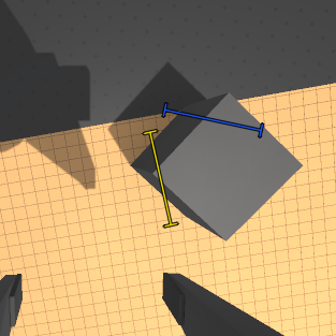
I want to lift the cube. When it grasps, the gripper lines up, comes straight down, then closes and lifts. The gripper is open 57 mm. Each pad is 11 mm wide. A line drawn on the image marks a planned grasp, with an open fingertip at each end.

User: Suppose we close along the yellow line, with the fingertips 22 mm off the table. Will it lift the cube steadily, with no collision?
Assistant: No.
